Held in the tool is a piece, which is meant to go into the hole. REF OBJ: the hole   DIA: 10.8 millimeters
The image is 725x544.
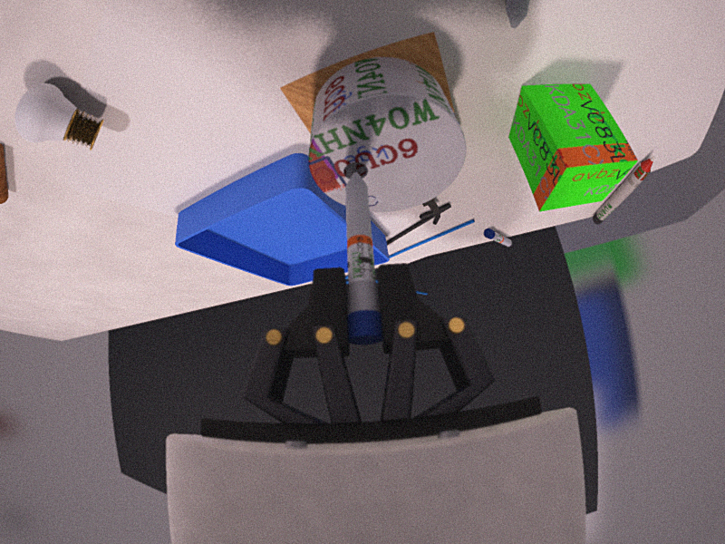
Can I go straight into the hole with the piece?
Yes. It's lined up and straight, so guide it straight in.
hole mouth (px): (355, 171)
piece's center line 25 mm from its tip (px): (358, 219)
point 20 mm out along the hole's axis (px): (357, 205)
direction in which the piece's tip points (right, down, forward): [-0.06, -0.87, 0.49]
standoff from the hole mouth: 1.8 mm
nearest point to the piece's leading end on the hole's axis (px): (355, 174)
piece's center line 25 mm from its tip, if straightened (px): (358, 219)
